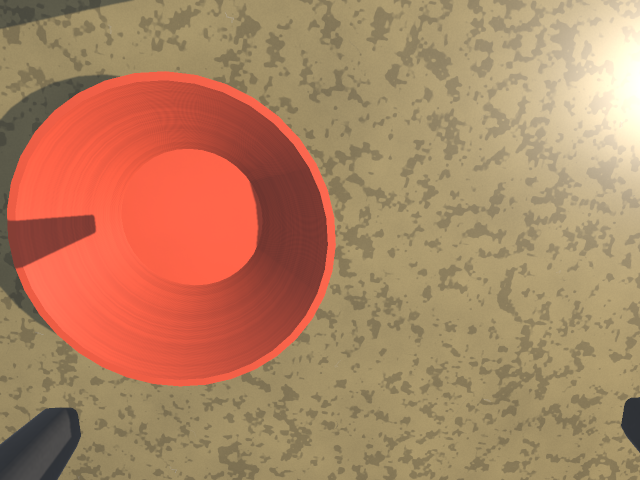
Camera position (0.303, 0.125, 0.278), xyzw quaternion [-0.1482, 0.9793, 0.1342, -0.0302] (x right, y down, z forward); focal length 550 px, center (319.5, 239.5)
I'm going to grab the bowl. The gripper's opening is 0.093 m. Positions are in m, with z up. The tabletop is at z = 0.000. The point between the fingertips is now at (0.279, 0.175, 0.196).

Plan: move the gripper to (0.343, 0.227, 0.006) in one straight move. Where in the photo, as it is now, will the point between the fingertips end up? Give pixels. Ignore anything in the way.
(175, 257)

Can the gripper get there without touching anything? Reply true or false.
false
